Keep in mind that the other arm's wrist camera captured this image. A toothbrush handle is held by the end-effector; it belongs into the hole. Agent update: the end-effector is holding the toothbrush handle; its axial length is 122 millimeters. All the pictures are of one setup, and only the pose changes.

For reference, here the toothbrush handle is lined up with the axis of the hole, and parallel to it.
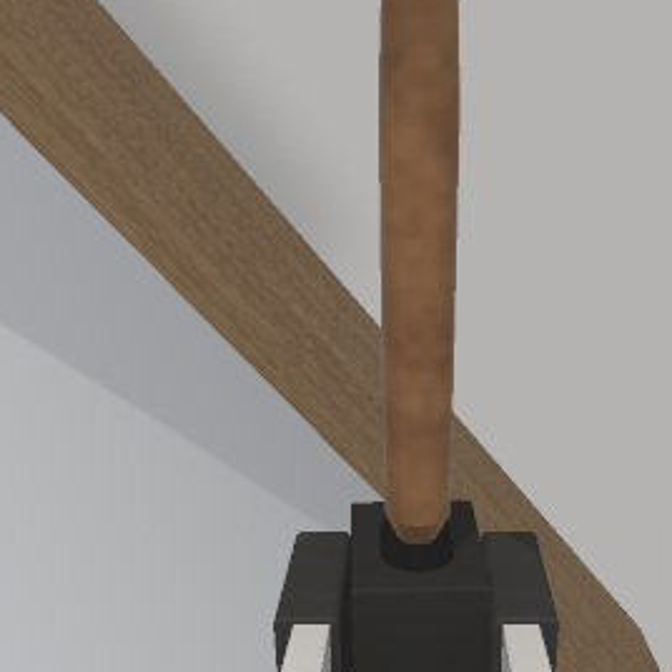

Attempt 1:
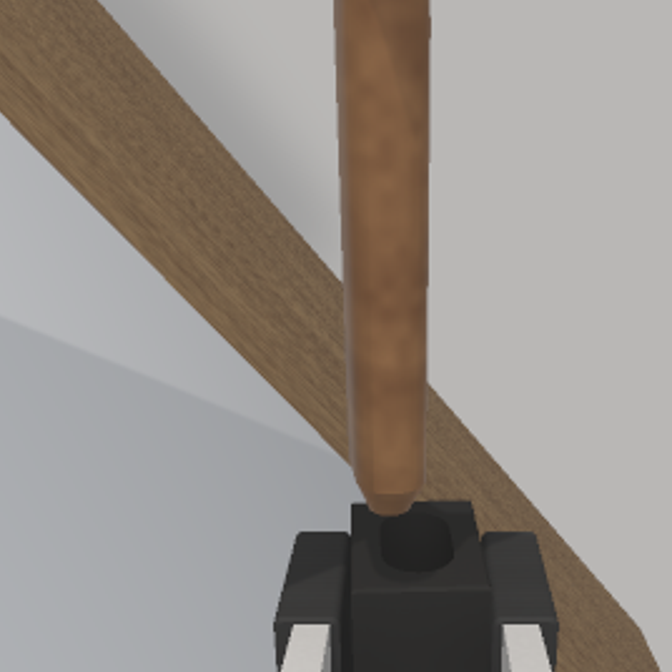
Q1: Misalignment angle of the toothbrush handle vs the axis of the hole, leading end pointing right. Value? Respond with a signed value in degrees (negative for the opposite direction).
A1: 0

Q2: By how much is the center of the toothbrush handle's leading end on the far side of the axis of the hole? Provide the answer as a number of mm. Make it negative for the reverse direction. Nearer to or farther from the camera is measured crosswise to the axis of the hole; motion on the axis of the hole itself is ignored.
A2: -6.3

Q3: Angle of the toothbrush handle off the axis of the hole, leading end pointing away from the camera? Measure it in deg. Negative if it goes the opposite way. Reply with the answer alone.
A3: 0

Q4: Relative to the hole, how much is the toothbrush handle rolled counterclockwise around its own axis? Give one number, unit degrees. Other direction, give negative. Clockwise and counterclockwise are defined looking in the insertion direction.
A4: 7

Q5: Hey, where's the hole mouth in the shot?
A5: [416, 540]

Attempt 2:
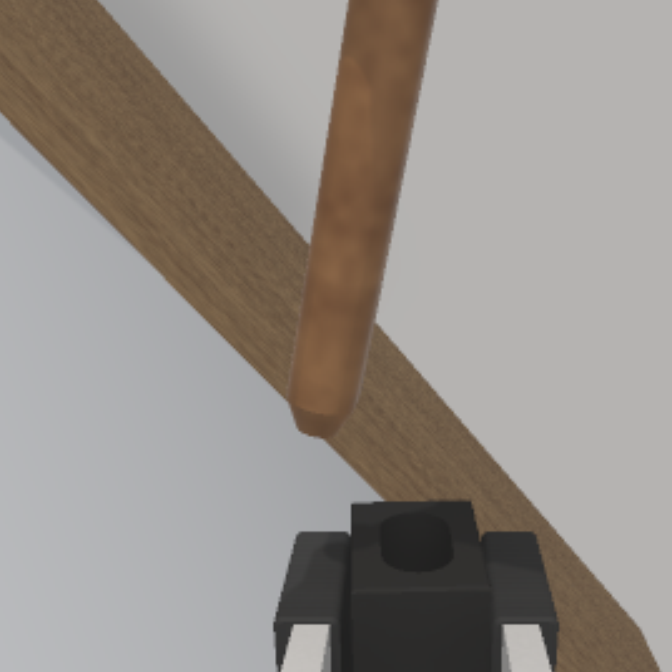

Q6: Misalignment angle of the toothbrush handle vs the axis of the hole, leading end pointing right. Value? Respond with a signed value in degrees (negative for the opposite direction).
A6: -12

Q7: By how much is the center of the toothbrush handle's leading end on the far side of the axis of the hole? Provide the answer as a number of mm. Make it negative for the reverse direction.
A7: -0.3

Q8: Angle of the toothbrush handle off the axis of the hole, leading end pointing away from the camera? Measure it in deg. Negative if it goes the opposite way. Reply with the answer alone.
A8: 0

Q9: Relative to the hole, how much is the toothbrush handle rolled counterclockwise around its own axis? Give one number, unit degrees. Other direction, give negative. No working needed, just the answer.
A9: -7

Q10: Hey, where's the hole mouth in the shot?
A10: [416, 540]

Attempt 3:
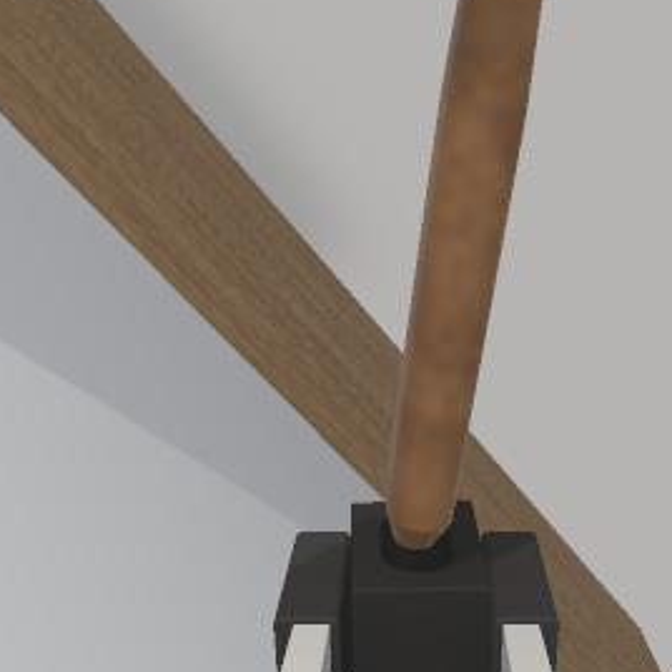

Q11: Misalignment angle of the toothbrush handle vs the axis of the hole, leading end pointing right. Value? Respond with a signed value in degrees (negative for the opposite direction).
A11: -8

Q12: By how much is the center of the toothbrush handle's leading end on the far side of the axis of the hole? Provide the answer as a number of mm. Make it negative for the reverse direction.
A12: -2.7

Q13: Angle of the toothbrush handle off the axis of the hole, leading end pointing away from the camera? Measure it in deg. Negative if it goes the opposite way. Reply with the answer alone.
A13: 0

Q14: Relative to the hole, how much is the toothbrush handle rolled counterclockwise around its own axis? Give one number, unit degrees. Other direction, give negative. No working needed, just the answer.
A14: 0

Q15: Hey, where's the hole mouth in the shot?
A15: [416, 540]

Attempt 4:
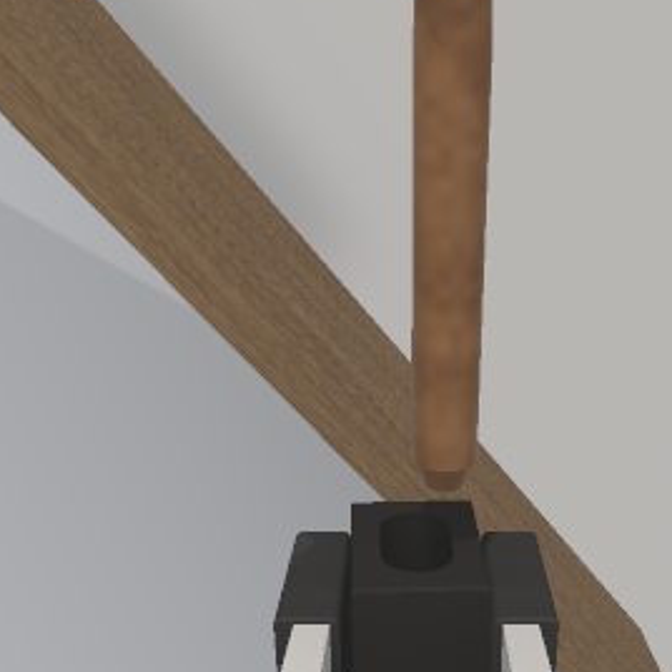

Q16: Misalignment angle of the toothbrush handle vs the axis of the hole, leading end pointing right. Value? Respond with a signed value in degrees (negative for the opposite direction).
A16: 0

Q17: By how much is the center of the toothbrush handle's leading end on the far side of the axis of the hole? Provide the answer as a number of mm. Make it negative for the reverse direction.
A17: 4.1

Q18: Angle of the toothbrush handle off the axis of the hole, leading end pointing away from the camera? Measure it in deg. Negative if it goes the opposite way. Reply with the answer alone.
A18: -1

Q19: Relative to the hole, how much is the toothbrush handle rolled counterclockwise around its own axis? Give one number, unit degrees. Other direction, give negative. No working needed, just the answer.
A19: -2

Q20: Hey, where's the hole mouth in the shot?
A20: [416, 540]
